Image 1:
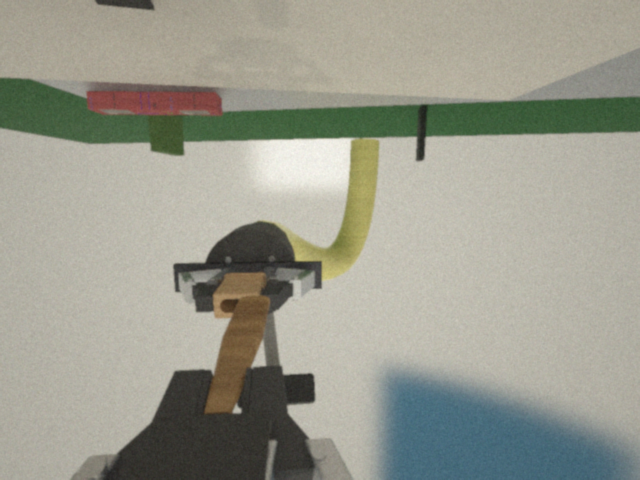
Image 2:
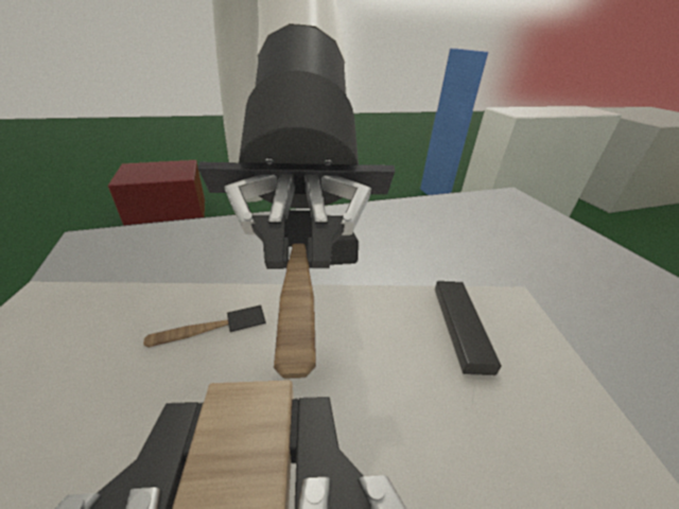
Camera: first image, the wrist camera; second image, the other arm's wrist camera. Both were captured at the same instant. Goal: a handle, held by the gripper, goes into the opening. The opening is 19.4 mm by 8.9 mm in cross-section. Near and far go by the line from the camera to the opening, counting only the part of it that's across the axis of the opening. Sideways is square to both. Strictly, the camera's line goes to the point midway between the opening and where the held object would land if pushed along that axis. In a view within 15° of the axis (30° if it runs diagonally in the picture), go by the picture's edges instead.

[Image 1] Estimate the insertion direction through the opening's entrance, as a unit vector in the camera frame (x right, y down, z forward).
[-0.10, -0.16, 0.98]

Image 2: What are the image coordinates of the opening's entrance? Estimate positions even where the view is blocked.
(253, 394)

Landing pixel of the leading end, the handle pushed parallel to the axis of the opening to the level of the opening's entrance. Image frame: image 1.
(257, 291)

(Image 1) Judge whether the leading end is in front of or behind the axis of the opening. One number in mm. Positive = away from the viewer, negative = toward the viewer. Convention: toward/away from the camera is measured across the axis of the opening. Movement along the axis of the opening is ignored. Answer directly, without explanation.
-12.6

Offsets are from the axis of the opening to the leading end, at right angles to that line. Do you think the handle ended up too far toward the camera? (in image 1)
Yes

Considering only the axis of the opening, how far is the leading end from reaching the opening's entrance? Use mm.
12.0 mm

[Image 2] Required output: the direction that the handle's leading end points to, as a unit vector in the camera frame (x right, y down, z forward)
[0.08, 0.61, -0.78]

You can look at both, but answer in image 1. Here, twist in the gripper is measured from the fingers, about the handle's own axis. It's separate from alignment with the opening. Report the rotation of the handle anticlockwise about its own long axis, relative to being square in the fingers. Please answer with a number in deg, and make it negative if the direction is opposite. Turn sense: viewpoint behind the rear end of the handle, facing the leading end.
0

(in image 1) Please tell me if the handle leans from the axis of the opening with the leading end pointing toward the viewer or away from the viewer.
Toward

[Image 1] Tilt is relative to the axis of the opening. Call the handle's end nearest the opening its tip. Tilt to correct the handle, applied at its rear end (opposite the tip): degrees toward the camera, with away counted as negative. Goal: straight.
2°

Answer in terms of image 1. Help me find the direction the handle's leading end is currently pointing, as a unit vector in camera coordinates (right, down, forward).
[-0.08, -0.20, 0.98]

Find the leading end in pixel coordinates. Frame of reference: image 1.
(255, 298)

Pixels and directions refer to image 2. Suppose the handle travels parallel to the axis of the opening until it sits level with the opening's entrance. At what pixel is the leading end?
(293, 406)

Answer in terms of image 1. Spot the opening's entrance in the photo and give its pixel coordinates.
(236, 305)

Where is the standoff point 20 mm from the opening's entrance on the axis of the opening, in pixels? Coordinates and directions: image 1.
(229, 320)

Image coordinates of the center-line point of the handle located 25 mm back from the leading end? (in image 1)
(248, 319)

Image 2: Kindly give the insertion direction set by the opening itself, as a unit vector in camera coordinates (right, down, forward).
[0.07, 0.58, -0.81]

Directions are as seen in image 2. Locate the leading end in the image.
(294, 375)
